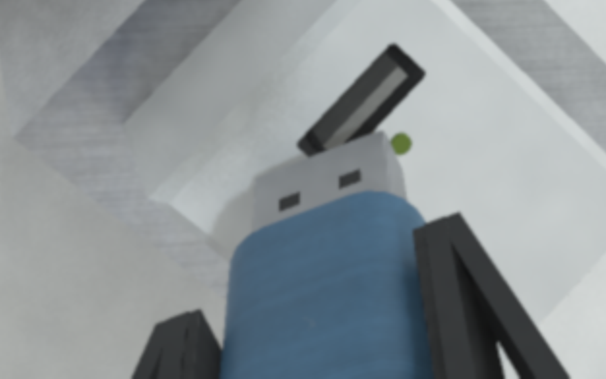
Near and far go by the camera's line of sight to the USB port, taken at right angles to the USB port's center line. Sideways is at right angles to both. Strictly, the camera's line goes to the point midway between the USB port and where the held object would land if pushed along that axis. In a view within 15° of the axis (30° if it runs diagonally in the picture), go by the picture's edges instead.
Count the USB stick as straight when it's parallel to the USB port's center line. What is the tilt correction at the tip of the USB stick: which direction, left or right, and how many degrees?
Left, 16°
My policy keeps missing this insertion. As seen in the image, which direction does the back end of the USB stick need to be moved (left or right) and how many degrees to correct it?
Right, 16 degrees
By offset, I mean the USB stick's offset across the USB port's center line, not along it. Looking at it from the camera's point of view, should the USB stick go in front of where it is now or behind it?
front
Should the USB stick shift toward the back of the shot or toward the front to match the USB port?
Toward the front
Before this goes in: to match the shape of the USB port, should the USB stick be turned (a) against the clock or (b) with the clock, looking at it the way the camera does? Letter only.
a
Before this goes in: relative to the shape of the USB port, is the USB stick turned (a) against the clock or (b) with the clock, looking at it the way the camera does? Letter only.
b
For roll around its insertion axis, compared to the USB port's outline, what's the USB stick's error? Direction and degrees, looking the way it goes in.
Clockwise 20°
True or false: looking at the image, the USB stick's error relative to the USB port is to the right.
False
